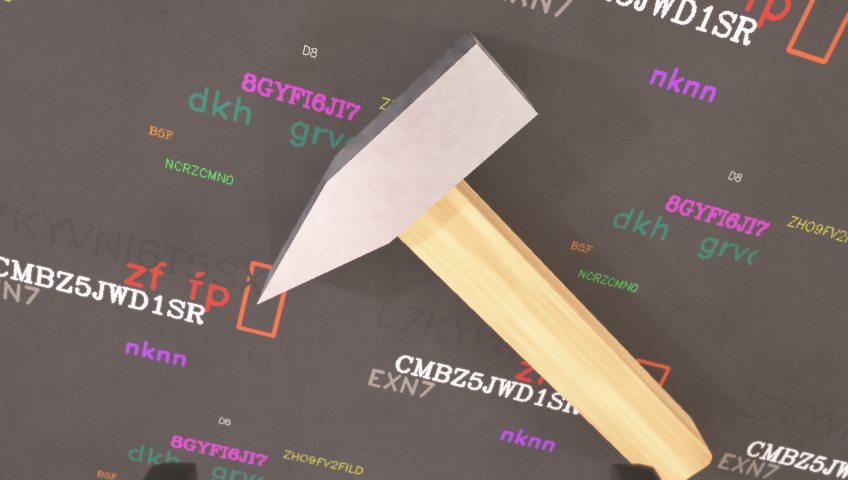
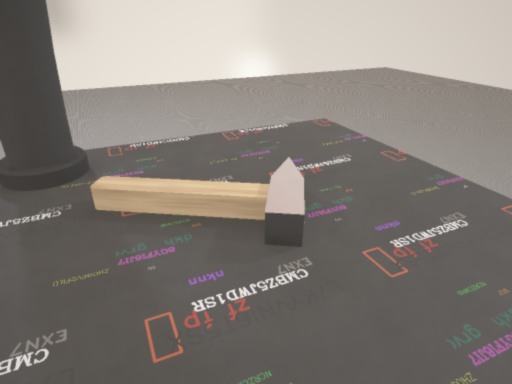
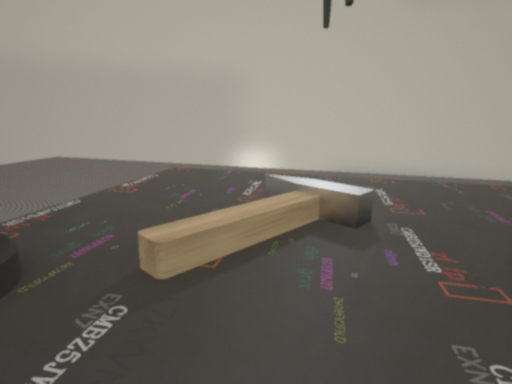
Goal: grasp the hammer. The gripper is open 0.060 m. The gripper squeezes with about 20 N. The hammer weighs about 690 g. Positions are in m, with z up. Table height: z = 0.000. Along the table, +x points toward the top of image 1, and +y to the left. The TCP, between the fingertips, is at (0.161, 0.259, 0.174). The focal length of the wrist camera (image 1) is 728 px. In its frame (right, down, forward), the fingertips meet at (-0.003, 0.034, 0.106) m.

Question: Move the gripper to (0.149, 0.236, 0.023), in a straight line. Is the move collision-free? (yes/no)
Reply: no
